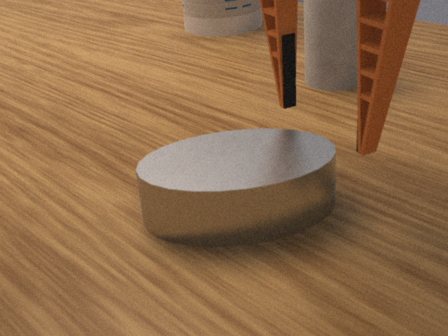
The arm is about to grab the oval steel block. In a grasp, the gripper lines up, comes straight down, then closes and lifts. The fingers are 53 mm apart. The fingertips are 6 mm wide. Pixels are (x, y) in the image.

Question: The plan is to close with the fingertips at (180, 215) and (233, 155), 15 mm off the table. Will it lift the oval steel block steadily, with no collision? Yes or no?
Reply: No
